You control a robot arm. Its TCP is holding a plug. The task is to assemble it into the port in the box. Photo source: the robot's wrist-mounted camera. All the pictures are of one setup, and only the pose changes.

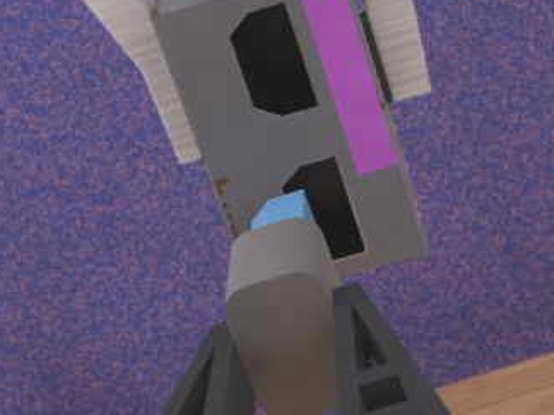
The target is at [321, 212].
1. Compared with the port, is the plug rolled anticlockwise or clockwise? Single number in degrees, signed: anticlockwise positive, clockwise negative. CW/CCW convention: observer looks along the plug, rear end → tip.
1

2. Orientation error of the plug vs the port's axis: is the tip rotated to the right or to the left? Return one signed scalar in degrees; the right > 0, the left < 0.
0

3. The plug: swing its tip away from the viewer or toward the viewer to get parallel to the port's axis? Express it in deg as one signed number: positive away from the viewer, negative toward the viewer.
0

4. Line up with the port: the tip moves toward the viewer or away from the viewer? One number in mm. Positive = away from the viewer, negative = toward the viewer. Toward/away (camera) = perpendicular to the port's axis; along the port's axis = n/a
-1.6

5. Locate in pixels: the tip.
[292, 245]

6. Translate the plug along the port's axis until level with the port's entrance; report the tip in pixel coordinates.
[292, 219]

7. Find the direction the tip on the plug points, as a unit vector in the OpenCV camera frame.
[0.00, -0.26, 0.97]

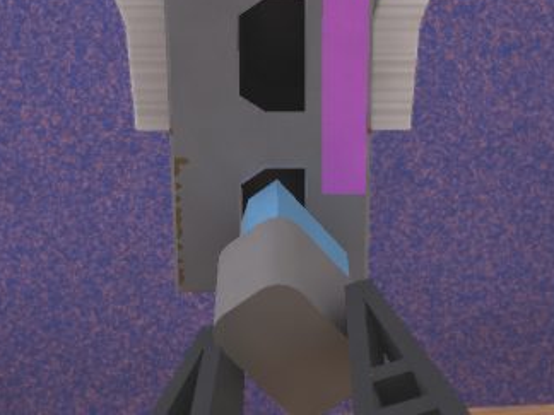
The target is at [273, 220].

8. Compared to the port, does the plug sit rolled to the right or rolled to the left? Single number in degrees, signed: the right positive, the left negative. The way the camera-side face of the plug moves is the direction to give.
-39

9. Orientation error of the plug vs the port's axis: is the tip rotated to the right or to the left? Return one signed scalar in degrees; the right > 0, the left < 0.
-2

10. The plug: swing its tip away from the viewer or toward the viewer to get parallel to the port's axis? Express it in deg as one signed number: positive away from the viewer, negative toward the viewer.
7

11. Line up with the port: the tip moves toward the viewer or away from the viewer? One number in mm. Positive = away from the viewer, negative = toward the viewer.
-1.4

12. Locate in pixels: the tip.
[289, 232]

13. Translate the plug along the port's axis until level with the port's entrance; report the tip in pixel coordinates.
[289, 227]

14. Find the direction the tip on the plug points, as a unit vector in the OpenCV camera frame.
[-0.03, -0.36, 0.93]

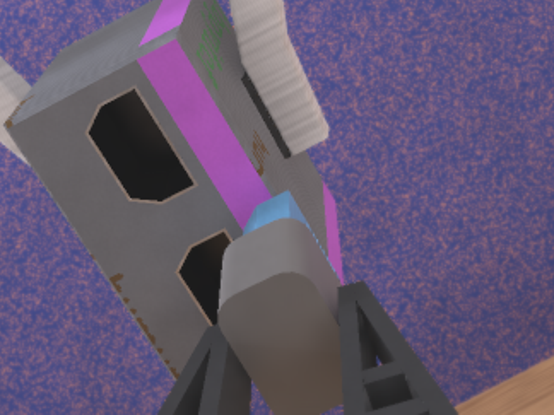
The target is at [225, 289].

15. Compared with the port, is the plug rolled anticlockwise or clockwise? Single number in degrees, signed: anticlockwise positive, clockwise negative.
-1

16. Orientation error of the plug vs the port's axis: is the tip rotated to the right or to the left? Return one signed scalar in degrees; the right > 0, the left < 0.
-1

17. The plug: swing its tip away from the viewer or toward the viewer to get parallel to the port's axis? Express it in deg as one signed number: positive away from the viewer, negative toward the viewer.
-1

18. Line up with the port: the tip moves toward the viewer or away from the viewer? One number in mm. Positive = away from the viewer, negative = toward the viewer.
11.4

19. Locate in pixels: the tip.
[288, 247]

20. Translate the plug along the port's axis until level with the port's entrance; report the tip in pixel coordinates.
[288, 243]

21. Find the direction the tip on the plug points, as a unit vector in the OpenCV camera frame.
[-0.03, -0.25, 0.97]

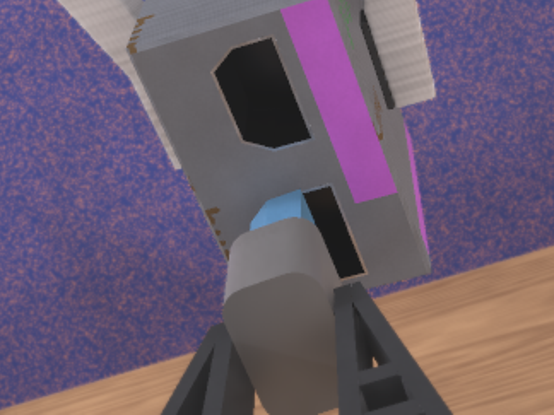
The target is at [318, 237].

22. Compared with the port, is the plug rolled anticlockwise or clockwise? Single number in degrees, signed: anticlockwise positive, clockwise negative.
2

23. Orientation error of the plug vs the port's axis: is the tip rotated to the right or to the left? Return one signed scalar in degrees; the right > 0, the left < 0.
-1

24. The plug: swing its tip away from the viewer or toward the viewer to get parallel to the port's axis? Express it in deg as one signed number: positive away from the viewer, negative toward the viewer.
-10

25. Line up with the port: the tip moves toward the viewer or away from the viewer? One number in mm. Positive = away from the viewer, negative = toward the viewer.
0.2

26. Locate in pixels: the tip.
[292, 245]

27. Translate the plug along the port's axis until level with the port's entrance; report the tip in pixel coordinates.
[292, 236]

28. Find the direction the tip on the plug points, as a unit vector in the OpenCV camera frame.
[0.00, -0.26, 0.97]

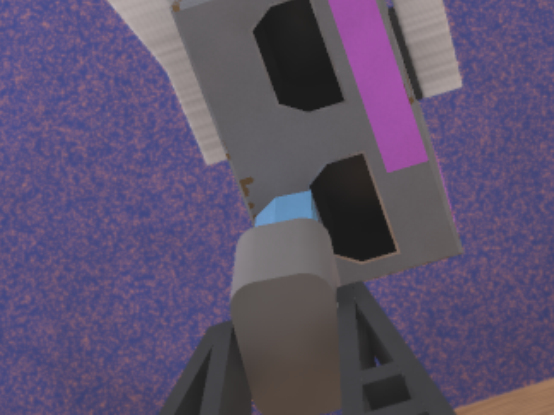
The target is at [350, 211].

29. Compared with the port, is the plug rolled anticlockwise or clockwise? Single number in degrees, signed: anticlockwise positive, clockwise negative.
-7

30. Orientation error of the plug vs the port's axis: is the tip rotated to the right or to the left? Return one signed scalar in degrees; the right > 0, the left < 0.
-2

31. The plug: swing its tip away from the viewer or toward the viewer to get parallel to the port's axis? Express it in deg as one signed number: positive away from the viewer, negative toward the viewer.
1

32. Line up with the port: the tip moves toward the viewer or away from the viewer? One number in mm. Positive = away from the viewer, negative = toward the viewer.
-4.7

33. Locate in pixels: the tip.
[293, 245]

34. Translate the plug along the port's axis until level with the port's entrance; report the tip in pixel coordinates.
[294, 230]

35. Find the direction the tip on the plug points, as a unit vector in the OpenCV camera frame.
[0.00, -0.26, 0.97]

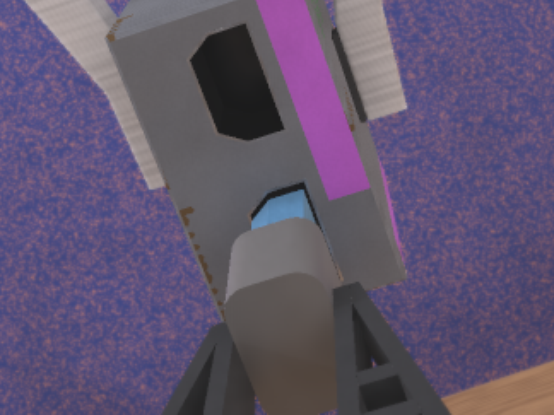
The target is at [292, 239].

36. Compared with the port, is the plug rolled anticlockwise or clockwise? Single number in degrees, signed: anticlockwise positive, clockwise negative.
0

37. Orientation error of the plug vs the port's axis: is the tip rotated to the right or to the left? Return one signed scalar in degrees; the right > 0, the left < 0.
0

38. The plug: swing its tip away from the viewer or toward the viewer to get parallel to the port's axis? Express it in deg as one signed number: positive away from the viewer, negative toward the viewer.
0

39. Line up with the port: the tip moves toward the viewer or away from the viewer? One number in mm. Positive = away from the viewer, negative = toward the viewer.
0.0

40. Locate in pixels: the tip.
[292, 245]

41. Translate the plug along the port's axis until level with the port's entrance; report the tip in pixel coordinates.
[292, 239]

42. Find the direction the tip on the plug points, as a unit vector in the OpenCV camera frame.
[0.00, -0.26, 0.97]

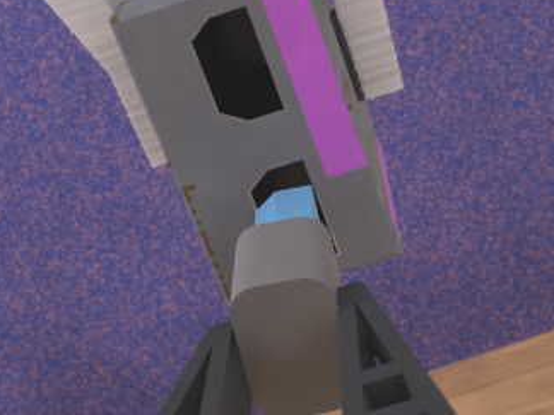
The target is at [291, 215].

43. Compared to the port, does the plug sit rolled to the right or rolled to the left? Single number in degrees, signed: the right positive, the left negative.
7

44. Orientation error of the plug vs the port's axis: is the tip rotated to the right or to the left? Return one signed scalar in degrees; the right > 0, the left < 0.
0

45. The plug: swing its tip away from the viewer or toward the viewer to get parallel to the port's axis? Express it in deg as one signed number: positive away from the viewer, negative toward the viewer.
2

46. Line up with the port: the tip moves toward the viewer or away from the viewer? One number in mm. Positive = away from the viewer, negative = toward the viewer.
-0.1

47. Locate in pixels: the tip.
[293, 238]

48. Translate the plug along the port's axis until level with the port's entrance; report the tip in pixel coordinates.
[293, 216]

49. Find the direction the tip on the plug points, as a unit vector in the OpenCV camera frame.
[0.00, -0.31, 0.95]

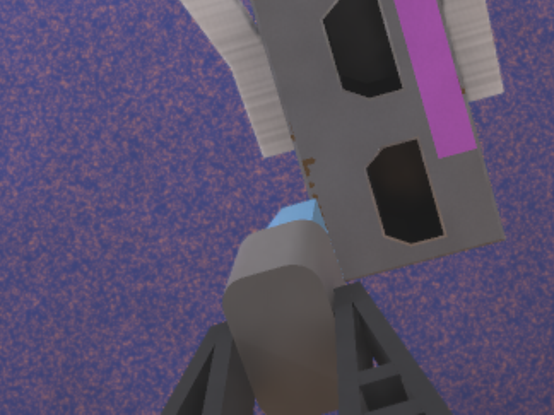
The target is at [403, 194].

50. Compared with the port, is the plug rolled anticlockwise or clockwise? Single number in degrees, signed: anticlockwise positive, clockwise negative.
2

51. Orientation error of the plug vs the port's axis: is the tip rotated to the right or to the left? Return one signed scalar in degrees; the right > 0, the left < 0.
3

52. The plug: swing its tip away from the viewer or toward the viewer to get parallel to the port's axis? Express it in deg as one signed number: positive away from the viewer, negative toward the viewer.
2

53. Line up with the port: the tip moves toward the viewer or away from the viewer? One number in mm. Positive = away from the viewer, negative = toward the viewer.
-3.9

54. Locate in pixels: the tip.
[305, 256]

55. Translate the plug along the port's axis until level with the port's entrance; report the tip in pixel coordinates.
[307, 217]

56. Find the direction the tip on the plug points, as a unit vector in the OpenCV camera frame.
[0.09, -0.17, 0.98]
